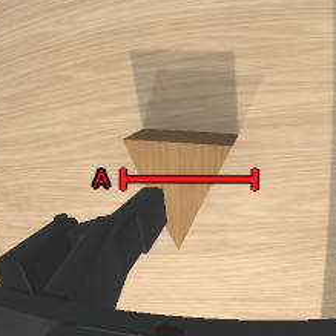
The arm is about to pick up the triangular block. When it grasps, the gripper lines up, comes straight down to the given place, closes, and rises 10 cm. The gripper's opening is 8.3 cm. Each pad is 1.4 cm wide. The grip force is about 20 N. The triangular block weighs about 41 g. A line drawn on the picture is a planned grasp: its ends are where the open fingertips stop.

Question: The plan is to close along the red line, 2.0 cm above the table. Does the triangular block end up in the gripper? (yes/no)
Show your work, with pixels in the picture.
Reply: Open fingertips: [123, 179] and [255, 179]
Way in: clear.
The fingers overlap it by 1.2 cm from their tips.
Width at the pads: 4.5 cm
Once gripped, the pads press on it about 25° from head-on.
Weight: about 41 g
Center of mass: [182, 172], 0.3 cm horizontally from the middle of where it's gripped
The pads can hold that.
Answer: yes
